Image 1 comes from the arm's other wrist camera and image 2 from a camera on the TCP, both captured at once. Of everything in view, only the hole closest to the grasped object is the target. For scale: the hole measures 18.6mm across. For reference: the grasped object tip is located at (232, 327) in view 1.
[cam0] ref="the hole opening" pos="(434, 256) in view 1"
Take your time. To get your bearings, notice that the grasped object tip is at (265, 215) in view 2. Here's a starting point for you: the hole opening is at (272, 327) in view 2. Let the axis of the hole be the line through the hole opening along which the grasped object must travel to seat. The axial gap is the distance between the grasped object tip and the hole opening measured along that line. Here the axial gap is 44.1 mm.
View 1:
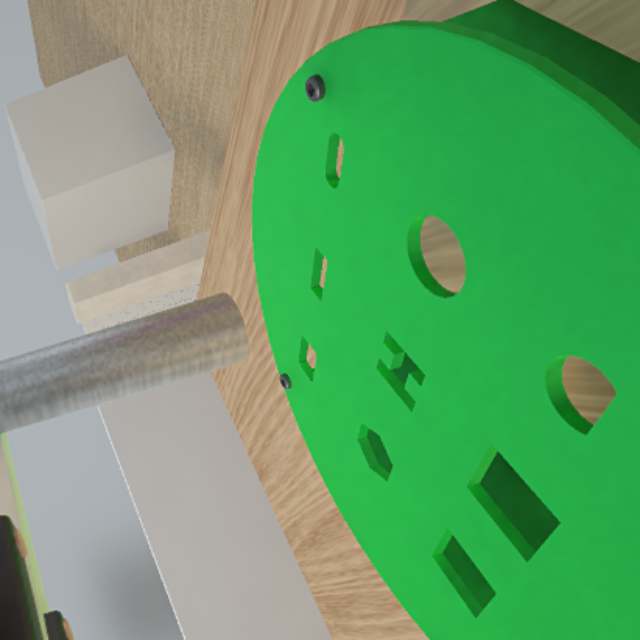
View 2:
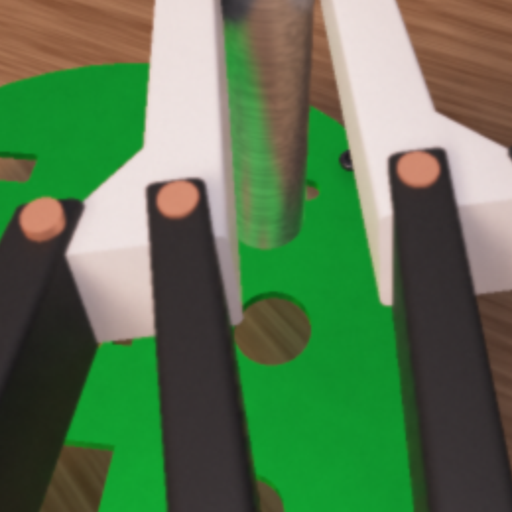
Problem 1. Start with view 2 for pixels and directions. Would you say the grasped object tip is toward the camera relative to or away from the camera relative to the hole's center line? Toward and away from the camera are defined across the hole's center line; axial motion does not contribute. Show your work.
View 2: tip at (265, 215), hole at (272, 327)
View 1: tip at (232, 327), hole at (434, 256)
Let g be the gap along the axis, d the offset away from view 2's camera, and s the offset to the right in view 2
s ≈ 0.4 mm
In view 2 it looks 21.4 mm out along the axis: 0.5 g + 0.86 d = 21.4
In view 1 it looks 38.0 mm out along the axis: 0.87 g + 0.37 d - 0.31 s = 38.0
Solving: g = 44.2 mm, d = -0.8 mm
Answer: toward

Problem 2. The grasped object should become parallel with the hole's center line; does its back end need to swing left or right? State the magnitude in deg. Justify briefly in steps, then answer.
Tip at (265, 215)
50 mm back along its center line: (266, 37)
If it were straight, that would be at (252, 38)
The difference has a component of 14.0 px right
At about 5.73 px/mm, that's 14.0 / 5.73 = 2.4 mm
Its back end leans asin(2.4 / 50) = 3° that way, so its tip points left
Answer: left, 3 deg
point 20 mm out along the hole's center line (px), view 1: (340, 289)
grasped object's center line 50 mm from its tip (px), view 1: (16, 392)
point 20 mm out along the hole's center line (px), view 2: (268, 278)
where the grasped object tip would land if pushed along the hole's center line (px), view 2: (274, 330)
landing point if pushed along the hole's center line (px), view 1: (437, 257)

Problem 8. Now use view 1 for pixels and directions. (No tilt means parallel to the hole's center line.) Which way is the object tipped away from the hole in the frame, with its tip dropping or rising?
dropping

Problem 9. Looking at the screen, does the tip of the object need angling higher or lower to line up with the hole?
Higher
